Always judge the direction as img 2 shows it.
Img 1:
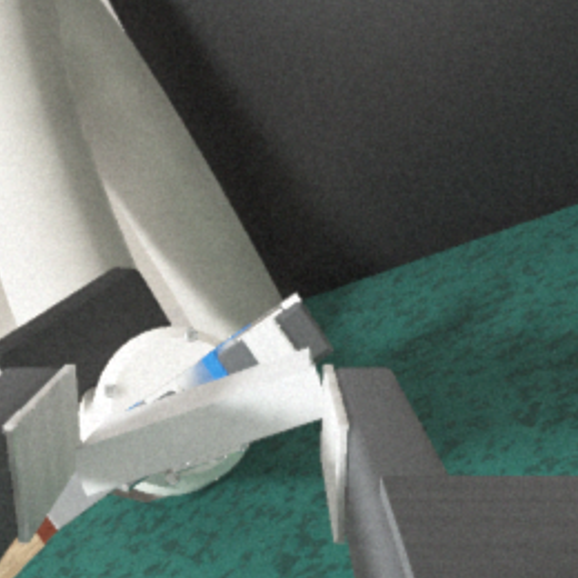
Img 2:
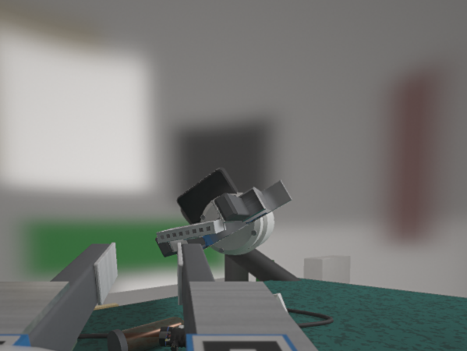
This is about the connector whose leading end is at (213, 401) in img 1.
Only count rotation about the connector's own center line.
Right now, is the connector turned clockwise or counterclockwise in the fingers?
Clockwise
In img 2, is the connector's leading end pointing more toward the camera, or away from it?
Toward
